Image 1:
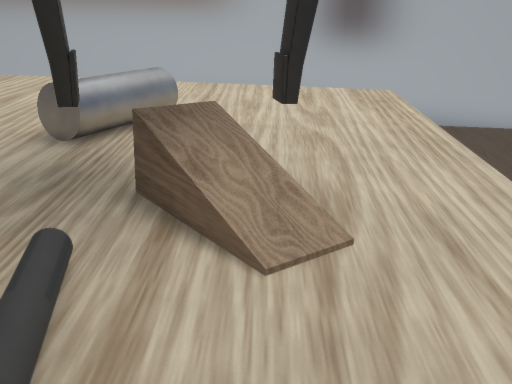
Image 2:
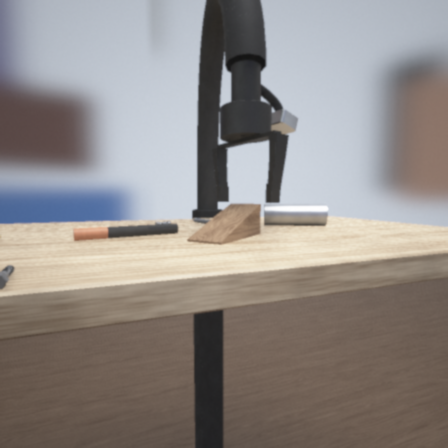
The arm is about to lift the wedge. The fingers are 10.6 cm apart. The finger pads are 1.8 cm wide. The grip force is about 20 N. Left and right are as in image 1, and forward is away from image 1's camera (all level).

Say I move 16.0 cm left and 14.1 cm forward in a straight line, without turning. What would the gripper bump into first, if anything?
Nothing
